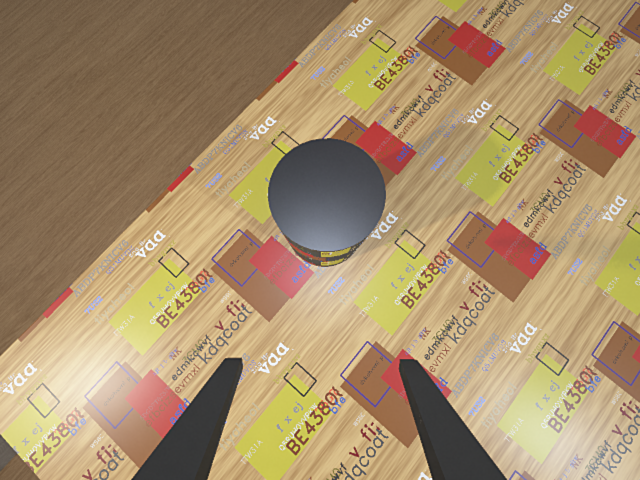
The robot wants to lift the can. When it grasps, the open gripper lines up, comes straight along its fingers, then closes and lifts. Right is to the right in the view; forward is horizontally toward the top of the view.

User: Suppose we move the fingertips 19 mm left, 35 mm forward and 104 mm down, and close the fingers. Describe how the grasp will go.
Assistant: The fingers miss it, and close on air.

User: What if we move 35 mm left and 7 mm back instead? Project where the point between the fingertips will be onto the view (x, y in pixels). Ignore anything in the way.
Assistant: [236, 381]

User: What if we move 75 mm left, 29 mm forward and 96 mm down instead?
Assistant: [221, 291]
